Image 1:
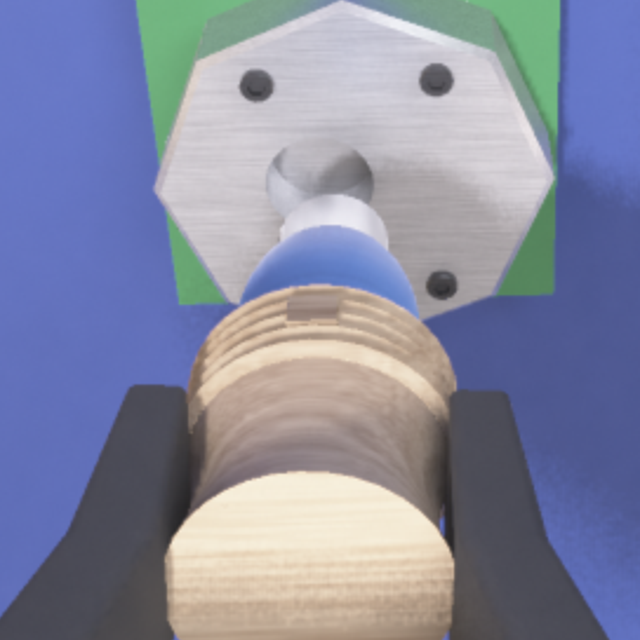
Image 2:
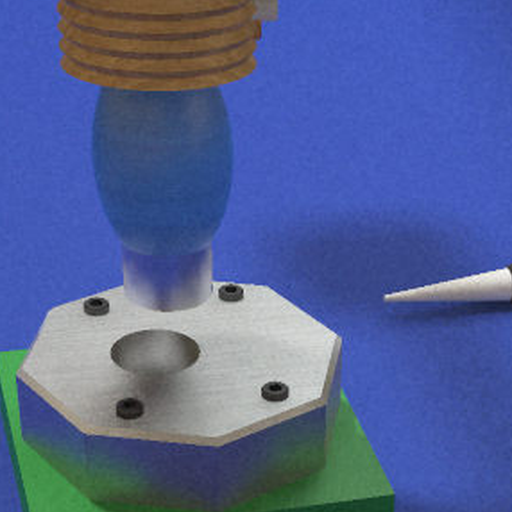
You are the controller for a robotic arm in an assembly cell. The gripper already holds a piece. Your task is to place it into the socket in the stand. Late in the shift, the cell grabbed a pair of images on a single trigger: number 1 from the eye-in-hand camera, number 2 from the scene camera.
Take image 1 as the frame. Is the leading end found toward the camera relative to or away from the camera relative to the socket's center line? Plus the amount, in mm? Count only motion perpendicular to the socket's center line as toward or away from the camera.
1.4 mm away
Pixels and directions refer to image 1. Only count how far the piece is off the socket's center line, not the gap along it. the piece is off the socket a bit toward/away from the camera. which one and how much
away, 1.4 mm
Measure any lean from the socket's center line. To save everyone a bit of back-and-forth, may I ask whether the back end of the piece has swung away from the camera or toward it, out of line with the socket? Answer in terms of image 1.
Toward
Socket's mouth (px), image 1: [319, 184]
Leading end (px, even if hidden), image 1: [333, 240]
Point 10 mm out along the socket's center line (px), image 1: [316, 222]
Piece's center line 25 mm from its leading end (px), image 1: [327, 335]
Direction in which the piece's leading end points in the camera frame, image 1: [-0.01, -0.45, 0.89]
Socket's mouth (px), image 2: [155, 351]
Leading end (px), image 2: [168, 294]
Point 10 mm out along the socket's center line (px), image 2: [153, 301]
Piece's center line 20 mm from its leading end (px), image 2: [164, 181]
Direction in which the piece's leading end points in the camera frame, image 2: [-0.04, 0.85, 0.52]
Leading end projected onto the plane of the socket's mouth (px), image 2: [170, 355]
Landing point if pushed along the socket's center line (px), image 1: [337, 194]
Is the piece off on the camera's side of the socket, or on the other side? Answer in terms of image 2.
the camera's side
